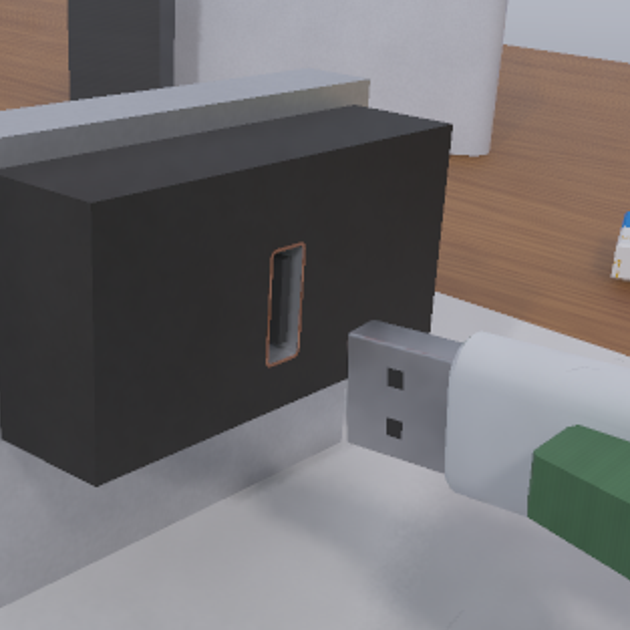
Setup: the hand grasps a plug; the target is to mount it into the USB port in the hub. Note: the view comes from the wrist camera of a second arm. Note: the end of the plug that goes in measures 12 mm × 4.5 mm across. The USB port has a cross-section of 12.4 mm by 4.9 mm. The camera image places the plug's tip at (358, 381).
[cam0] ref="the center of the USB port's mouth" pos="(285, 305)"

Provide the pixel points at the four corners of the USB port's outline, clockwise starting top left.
(273, 253), (303, 244), (296, 353), (267, 364)
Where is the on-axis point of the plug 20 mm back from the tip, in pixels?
(542, 435)
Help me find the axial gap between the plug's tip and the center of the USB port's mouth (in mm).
13 mm
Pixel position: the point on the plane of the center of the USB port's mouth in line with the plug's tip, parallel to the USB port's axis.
(261, 345)
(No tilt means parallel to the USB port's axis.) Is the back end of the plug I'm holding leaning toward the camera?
No.
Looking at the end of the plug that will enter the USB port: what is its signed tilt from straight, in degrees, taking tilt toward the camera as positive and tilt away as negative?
2°
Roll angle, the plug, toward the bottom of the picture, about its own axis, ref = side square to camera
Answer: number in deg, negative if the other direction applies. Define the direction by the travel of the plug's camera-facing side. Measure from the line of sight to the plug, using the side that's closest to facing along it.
29
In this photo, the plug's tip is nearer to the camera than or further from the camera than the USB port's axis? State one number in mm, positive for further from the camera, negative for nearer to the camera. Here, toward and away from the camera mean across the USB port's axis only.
-2
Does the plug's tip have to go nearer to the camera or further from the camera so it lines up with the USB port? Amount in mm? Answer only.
further, 2 mm
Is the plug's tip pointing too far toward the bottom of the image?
Yes
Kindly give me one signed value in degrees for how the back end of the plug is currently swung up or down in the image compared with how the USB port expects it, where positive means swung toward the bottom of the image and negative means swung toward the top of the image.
-3°
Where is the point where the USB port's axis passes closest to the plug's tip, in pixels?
(383, 337)
